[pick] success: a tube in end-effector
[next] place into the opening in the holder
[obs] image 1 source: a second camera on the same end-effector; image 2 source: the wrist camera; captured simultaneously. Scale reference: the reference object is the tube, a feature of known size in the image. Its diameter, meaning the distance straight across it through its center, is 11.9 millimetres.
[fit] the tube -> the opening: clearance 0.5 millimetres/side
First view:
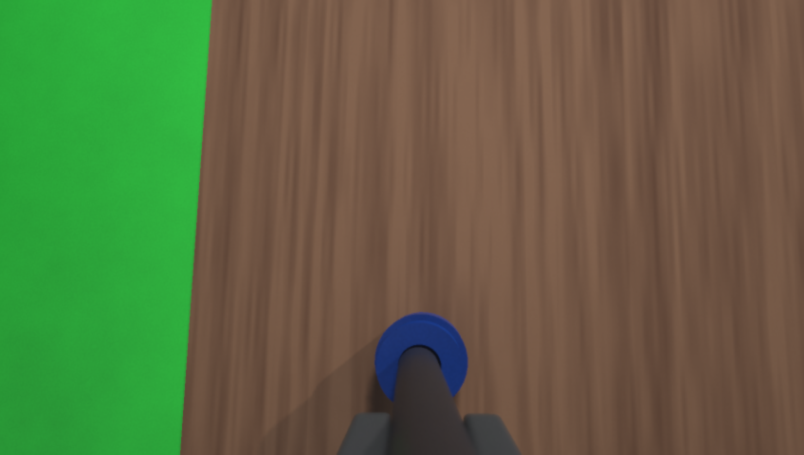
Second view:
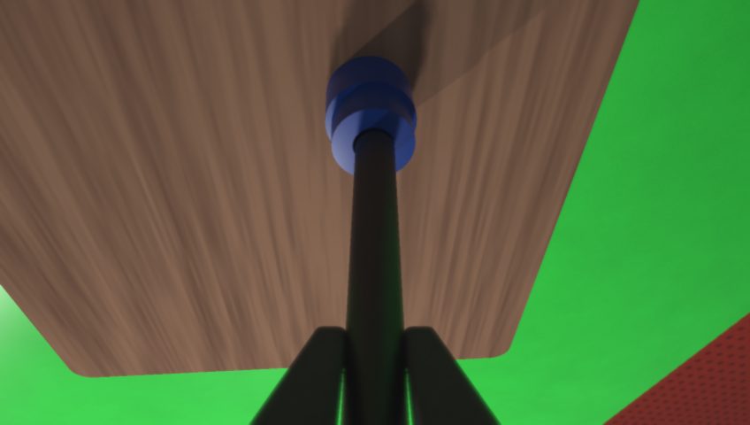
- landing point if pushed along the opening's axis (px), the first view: (418, 367)
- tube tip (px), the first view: (418, 368)
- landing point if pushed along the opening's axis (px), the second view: (374, 145)
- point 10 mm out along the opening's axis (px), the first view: (418, 372)
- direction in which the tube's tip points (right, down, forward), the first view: [0.01, 0.12, 0.99]
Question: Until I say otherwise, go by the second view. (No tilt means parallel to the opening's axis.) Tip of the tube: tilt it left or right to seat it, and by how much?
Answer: Left by 3.5°
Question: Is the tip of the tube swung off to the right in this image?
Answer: Yes.
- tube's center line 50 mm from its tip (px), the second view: (375, 276)
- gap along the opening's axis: 1.6 mm
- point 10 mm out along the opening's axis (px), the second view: (375, 165)
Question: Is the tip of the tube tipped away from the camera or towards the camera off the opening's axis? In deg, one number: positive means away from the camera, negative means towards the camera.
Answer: 0.9
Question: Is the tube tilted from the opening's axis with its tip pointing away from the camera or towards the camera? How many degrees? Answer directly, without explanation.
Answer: away, 0.9°
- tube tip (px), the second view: (375, 148)
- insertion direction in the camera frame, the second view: [-0.06, -0.68, 0.73]
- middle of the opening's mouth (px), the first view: (419, 366)
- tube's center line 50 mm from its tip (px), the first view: (423, 408)
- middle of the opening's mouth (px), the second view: (373, 145)
